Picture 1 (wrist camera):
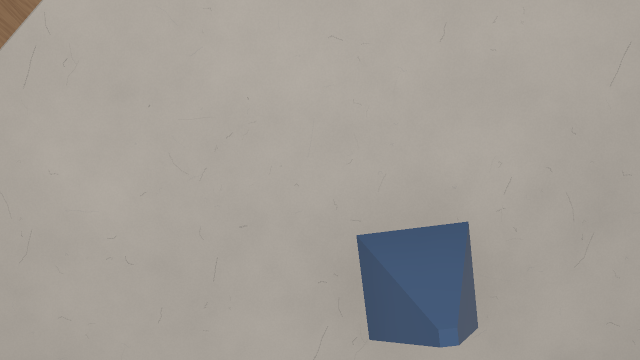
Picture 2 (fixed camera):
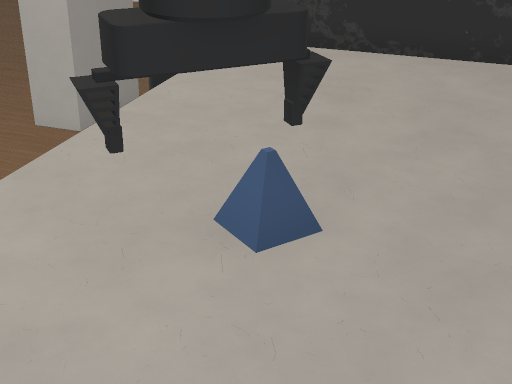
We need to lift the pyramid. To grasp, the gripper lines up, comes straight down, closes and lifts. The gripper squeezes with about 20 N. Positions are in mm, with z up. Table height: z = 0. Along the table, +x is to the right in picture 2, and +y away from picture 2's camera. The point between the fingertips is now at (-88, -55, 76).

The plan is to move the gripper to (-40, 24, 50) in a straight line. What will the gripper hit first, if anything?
Nothing
